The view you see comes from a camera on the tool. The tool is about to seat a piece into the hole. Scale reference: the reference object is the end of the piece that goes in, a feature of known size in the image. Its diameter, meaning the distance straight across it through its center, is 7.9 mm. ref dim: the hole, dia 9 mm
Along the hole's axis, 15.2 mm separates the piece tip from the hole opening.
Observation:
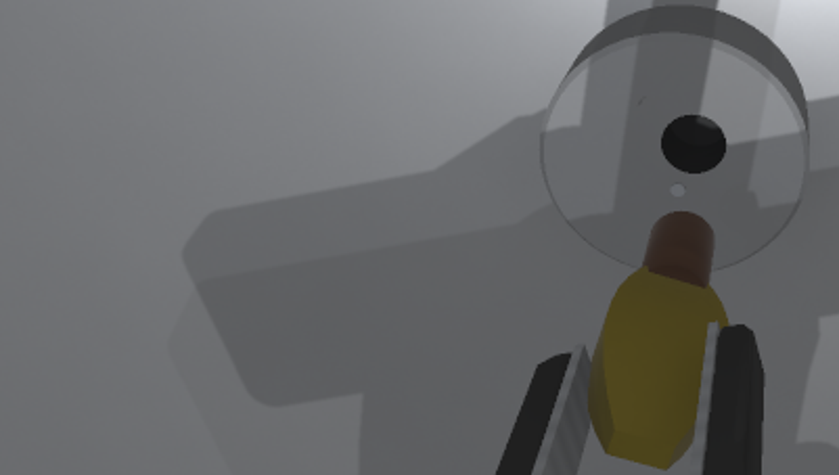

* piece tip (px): [682, 237]
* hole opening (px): [693, 144]
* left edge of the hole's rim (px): [661, 138]
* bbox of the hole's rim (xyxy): [661, 114, 726, 173]
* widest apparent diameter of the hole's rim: 66 px
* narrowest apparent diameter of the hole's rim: 59 px
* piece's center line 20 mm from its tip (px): [660, 352]
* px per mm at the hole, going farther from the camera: 6.5
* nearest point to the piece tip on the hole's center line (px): [680, 203]
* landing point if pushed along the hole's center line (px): [695, 175]

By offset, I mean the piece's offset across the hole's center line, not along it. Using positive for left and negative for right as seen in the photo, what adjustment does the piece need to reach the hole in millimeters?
+1 mm

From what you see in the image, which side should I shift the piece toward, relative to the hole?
The left

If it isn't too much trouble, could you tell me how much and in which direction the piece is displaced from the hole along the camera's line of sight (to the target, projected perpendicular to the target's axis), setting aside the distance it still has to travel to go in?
5 mm away from the camera

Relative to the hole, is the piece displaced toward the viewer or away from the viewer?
Away from the viewer

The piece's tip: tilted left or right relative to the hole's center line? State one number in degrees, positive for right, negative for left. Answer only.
0
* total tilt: 0°
